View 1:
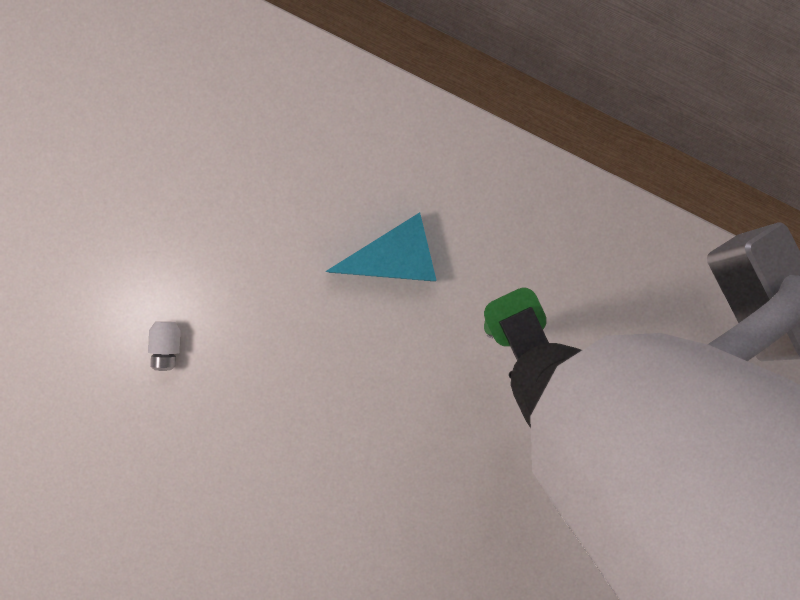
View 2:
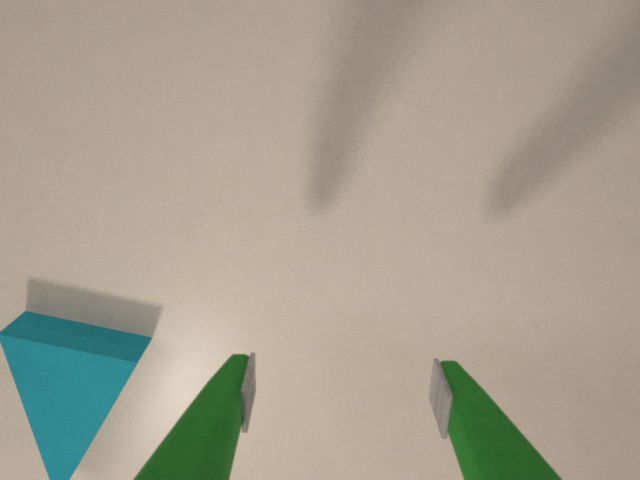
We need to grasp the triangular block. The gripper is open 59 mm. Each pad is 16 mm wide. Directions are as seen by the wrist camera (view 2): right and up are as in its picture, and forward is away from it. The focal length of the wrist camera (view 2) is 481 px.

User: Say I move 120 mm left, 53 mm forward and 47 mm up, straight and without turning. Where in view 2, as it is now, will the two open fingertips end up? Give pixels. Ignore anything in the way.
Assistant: (3, 234) and (135, 238)

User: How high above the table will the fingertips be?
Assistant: -12 mm

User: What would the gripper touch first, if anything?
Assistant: The table
